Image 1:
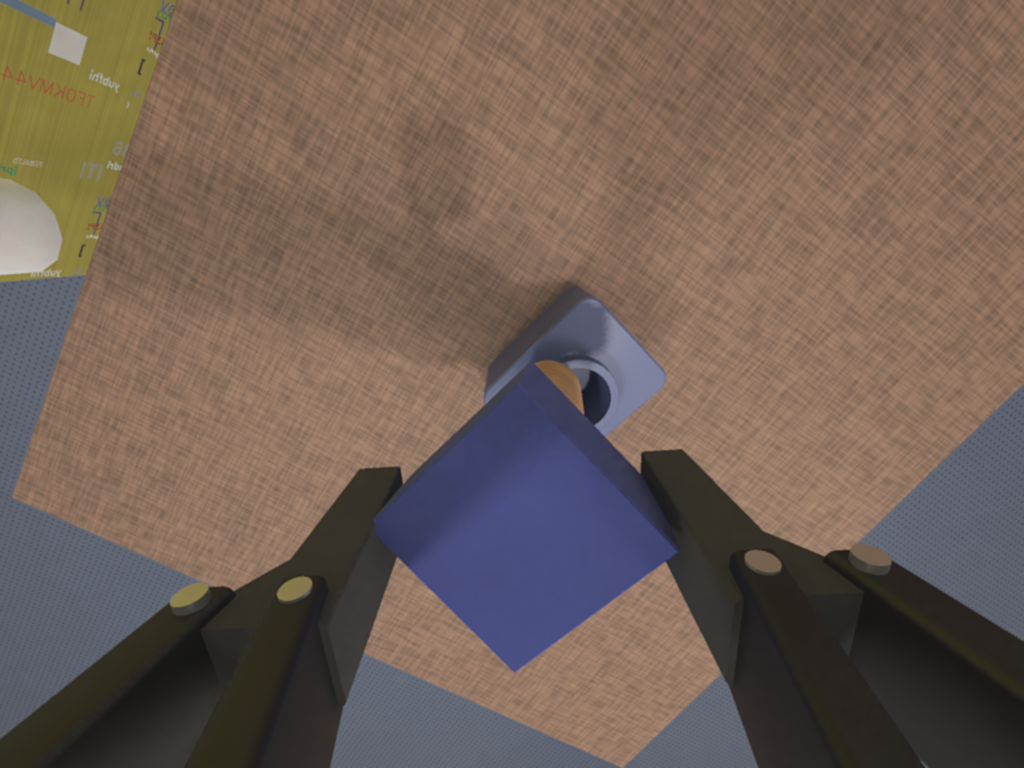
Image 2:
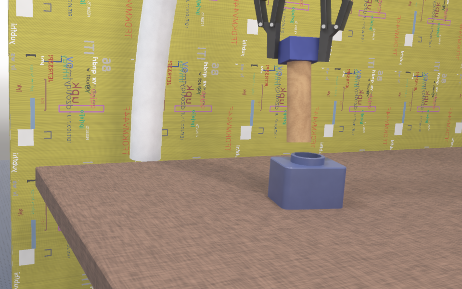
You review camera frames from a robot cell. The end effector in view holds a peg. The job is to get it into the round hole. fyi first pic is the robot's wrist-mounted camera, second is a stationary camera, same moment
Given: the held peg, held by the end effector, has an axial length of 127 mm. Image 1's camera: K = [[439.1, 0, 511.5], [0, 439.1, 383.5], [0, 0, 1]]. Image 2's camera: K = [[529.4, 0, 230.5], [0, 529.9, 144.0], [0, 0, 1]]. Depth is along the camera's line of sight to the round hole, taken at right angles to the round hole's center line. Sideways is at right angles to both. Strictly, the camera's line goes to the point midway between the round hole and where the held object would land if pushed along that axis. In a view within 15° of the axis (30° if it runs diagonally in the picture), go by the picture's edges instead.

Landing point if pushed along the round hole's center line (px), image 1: [545, 384]
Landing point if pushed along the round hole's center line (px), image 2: [298, 152]
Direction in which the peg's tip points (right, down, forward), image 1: [0.13, -0.19, 0.97]
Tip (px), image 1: [547, 393]
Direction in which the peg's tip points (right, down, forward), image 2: [0.00, 1.00, 0.00]
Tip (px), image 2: [298, 142]
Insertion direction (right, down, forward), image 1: [-0.01, -0.31, 0.95]
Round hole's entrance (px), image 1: [577, 399]
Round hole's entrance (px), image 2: [307, 155]
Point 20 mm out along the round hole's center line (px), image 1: [584, 415]

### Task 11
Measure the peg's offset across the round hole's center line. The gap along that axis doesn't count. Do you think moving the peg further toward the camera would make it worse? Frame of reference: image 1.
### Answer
Yes

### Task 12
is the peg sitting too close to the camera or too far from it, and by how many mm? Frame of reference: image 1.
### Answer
too close to the camera, 13.2 mm
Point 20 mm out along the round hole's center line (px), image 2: [309, 138]

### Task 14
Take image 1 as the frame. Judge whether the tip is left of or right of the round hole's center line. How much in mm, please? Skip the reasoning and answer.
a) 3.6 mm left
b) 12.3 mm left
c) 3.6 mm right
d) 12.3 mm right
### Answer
b
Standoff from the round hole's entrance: 12.6 mm
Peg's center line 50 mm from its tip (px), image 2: [298, 101]

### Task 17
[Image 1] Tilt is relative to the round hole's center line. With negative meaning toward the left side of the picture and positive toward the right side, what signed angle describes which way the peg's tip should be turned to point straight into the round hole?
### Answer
-5°

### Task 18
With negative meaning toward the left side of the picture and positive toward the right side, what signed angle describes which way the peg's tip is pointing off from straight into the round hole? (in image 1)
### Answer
+5°
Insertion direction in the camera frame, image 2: [-0.06, 0.98, 0.17]

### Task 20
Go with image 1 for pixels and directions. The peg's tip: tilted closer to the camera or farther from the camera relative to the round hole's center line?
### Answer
Farther

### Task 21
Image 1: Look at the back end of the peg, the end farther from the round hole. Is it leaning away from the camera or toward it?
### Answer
Toward it

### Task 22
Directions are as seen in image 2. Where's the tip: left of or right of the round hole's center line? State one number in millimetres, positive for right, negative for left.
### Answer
-12.1

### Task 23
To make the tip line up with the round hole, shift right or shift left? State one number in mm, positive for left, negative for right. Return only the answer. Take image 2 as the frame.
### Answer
-12.1

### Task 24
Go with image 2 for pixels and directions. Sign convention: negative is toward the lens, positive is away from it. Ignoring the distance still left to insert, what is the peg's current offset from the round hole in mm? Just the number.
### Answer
13.4

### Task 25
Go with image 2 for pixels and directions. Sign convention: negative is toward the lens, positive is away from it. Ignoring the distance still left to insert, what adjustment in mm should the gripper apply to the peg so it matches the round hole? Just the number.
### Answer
-13.4
